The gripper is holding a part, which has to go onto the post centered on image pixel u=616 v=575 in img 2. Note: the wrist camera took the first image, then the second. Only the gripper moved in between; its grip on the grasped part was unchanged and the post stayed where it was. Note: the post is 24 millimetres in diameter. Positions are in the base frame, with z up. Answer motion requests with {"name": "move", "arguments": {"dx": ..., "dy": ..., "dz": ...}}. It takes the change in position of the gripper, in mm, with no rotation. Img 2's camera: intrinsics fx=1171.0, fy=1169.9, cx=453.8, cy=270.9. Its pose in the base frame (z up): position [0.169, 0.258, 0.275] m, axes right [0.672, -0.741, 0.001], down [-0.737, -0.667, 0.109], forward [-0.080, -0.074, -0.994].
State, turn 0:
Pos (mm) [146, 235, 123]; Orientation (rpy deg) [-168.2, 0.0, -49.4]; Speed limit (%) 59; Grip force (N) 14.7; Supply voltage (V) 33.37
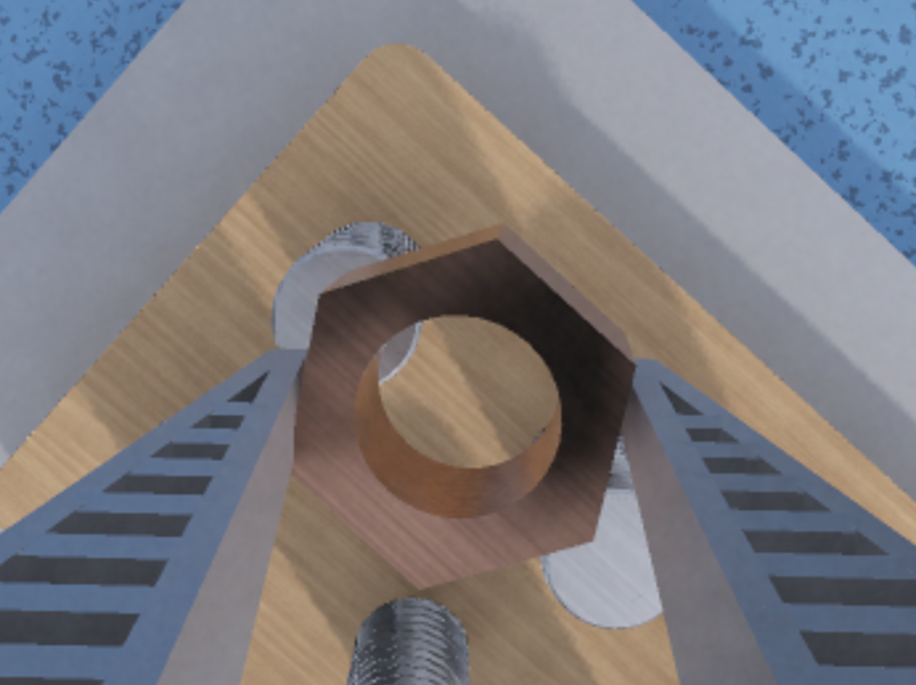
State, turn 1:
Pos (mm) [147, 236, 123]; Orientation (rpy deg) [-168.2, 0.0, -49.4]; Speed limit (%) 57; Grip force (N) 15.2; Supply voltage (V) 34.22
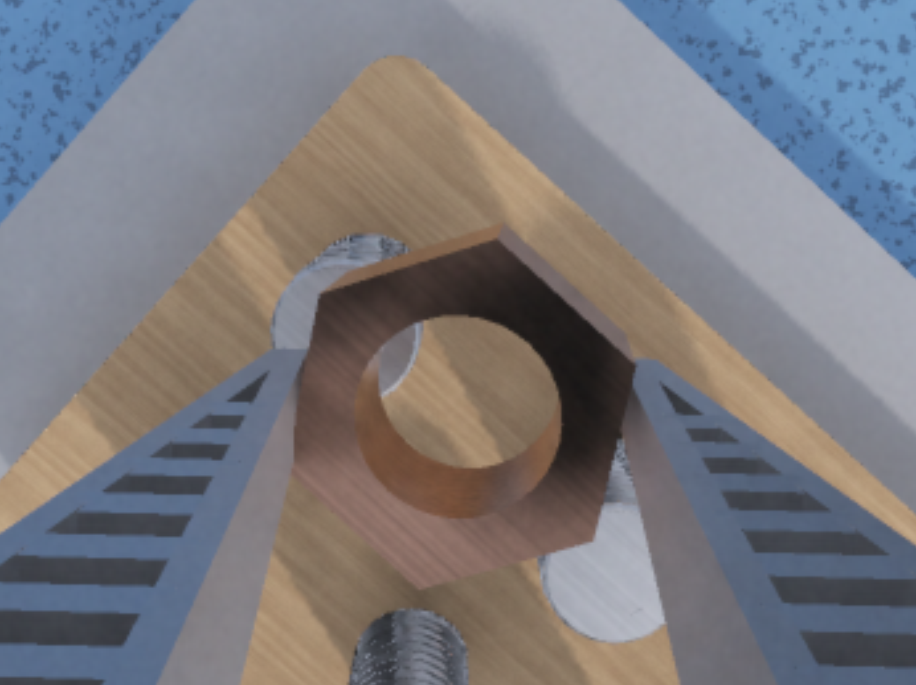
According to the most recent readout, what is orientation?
[-168.2, 0.0, -49.4]
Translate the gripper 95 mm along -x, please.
{"name": "move", "arguments": {"dx": -95, "dy": 0, "dz": 0}}
